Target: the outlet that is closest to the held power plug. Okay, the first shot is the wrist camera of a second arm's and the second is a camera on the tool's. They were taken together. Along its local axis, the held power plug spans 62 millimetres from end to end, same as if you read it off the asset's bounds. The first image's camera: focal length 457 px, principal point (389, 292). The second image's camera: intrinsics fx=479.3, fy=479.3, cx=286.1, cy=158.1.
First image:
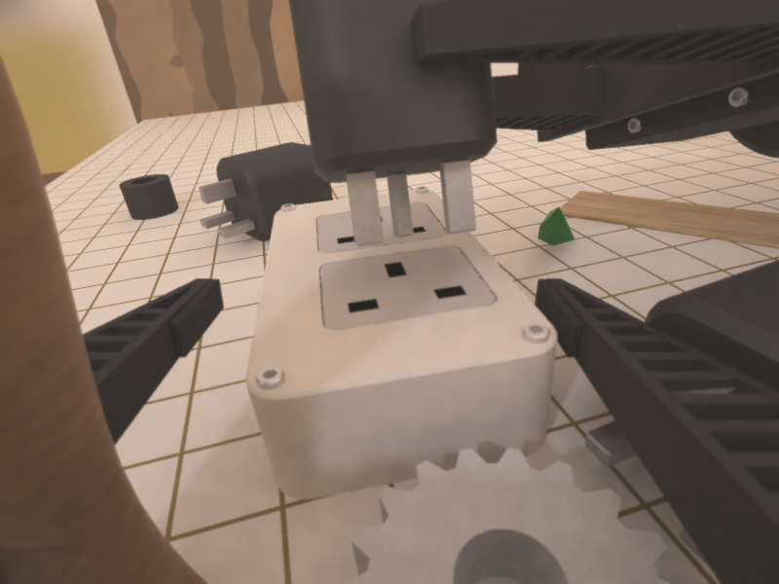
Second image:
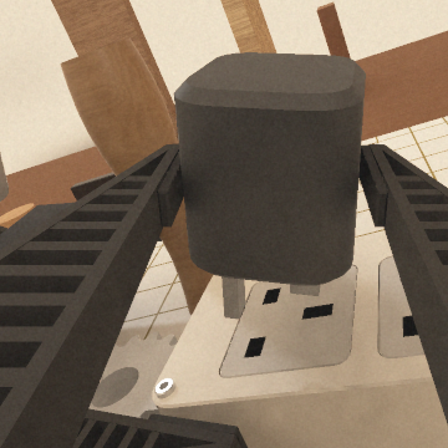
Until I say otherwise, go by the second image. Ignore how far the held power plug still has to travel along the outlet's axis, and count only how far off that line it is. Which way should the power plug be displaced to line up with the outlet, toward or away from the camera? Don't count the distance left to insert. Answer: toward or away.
away
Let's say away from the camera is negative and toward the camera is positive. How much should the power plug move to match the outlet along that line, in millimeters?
-3.0 mm
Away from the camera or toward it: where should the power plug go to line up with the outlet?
Away from it
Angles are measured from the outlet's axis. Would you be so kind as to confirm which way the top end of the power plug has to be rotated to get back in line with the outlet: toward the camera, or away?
Away
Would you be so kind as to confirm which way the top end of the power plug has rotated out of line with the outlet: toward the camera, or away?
Toward
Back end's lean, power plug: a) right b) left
a
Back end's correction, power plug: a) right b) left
b
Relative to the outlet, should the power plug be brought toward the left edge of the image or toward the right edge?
It should be brought toward the right edge.
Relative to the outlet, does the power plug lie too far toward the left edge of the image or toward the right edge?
It lies too far toward the left edge.
